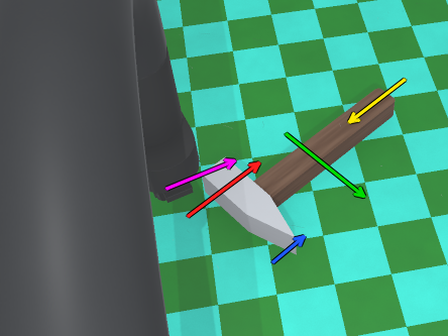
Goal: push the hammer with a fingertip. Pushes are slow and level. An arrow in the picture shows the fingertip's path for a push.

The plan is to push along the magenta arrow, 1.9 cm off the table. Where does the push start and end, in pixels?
From (167, 188) to (234, 160)

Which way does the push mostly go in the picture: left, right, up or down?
right

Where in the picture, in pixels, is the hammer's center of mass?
(254, 196)

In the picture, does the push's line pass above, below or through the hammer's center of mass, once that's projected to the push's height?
Above it

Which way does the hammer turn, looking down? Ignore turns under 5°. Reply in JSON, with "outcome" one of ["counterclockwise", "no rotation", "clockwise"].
{"outcome": "clockwise"}
